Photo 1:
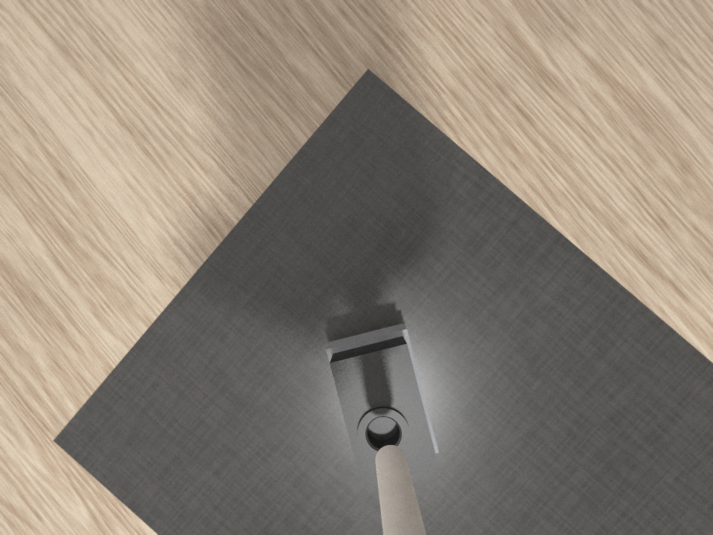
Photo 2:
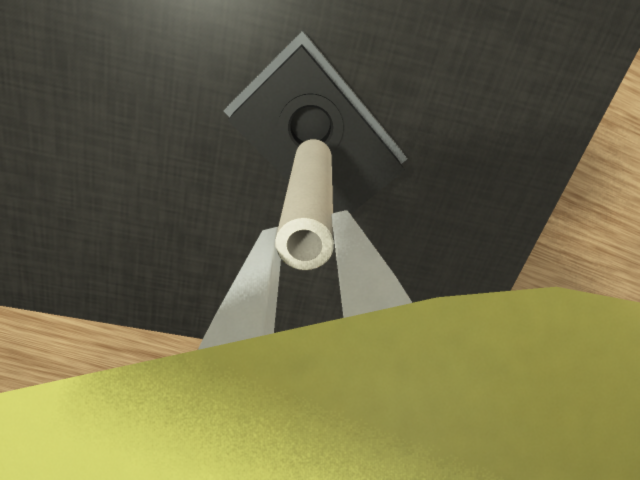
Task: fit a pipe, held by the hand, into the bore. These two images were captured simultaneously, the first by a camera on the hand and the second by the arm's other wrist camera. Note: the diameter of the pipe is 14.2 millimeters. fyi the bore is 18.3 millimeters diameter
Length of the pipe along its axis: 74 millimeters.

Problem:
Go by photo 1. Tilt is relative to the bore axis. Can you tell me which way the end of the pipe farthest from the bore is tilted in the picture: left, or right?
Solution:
Right
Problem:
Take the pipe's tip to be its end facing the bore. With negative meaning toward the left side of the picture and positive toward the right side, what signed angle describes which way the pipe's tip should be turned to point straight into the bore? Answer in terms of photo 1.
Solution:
+2°
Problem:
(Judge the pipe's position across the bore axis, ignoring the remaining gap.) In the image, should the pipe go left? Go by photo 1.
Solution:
Yes
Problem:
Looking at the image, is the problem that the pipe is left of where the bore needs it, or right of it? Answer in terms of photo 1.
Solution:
It's right of it.
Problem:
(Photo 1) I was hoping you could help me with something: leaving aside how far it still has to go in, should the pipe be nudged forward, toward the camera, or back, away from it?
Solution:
back
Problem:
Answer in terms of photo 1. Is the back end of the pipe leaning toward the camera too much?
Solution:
No
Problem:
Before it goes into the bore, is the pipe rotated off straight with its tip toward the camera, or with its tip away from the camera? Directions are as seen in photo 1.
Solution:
It's rotated with its tip toward the camera.
